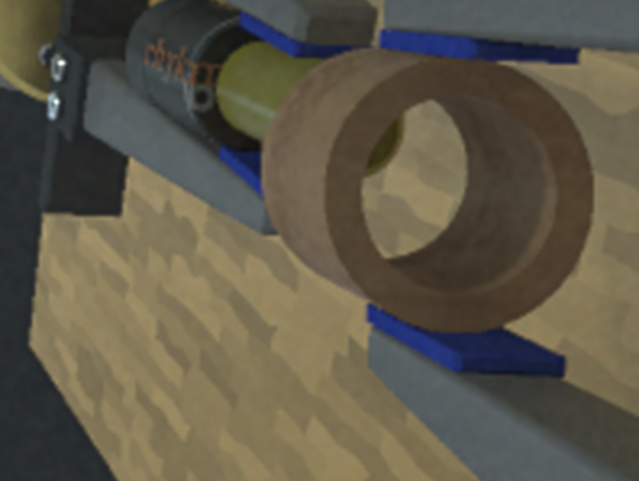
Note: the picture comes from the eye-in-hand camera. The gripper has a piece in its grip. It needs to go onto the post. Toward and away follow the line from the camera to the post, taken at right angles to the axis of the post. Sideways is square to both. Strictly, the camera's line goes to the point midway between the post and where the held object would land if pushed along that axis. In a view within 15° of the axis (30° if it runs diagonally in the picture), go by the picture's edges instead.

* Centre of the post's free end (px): (361, 130)
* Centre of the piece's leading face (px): (380, 169)
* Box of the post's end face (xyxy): [322, 91, 399, 169]
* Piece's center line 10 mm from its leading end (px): (432, 186)
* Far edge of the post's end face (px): (395, 146)
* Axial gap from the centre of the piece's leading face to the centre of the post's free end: 8.3 mm
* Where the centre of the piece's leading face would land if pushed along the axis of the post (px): (341, 150)
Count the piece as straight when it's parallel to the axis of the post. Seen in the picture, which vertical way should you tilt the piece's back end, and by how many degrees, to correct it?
Down, 5°
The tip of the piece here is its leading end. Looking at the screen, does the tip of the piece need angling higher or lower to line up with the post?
Higher
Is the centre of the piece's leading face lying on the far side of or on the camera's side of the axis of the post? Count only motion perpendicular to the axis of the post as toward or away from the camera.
Camera's side
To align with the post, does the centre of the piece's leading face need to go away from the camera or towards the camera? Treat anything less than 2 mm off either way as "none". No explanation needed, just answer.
none
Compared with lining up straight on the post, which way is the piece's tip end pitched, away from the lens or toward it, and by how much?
Away from the lens, 4°
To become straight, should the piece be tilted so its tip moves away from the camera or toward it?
It should be tilted so its tip moves toward the camera.
